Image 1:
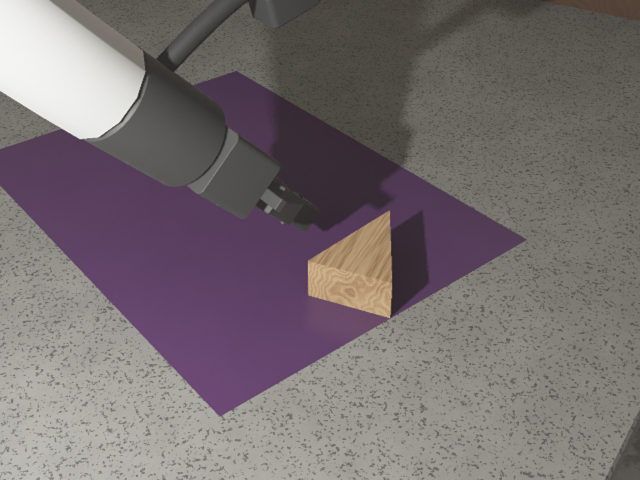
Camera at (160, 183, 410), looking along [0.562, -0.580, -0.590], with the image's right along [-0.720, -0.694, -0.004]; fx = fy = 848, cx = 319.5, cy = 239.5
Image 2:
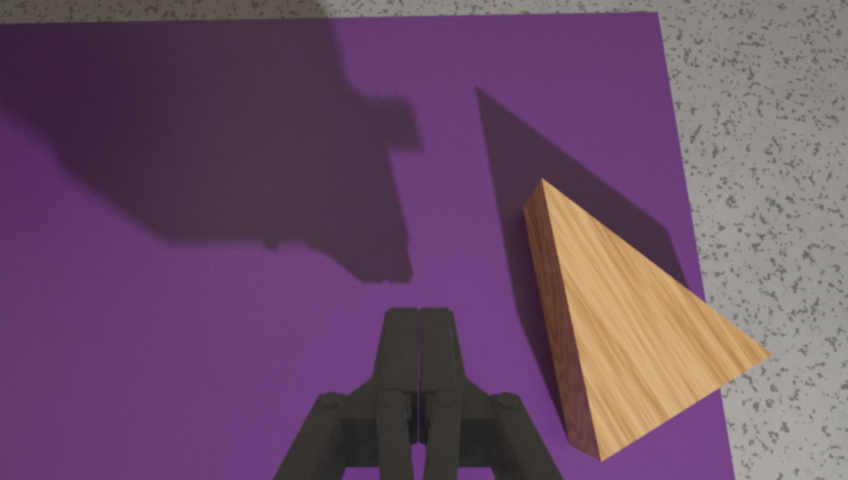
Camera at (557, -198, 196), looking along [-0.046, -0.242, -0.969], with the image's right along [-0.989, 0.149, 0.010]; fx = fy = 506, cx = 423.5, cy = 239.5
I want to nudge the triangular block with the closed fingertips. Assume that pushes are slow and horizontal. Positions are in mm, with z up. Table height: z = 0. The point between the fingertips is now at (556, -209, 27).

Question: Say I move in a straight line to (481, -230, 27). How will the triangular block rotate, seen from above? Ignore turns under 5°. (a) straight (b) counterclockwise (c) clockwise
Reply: c
